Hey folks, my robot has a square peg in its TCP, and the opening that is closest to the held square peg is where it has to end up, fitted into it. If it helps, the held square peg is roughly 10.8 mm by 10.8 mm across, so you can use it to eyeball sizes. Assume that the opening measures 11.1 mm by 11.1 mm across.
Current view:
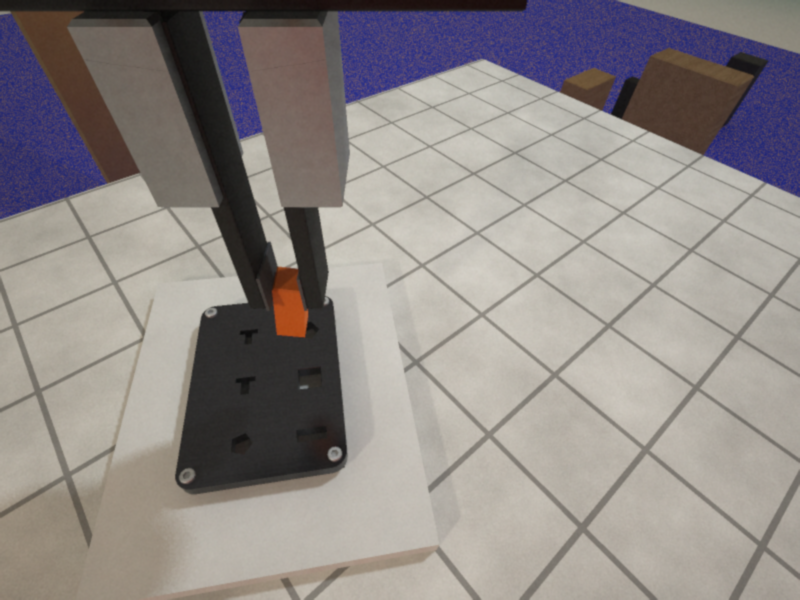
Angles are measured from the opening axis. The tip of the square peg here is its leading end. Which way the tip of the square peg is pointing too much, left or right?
It points too much to the left.

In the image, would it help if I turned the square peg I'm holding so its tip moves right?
Yes

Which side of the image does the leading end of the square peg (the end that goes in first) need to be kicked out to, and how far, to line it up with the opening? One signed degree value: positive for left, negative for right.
-6°

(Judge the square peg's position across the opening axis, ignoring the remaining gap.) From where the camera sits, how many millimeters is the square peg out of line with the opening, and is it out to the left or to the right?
2 mm, to the left

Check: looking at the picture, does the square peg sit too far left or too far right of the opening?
Too far left

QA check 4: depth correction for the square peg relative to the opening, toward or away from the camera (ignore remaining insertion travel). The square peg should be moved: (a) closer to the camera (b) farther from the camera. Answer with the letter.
b

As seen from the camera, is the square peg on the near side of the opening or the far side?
near

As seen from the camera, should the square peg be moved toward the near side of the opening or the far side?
far

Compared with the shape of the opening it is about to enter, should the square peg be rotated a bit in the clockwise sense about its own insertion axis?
No

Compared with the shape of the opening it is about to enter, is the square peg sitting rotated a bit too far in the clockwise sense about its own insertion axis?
Yes

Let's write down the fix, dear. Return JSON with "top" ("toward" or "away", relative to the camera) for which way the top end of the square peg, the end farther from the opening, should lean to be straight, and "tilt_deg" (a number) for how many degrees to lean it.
{"top": "away", "tilt_deg": 7}

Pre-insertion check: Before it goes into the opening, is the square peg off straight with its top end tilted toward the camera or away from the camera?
Its top end is tilted 7° toward the camera.

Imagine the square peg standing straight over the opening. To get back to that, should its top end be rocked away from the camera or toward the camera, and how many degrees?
Away from the camera, 7 degrees.
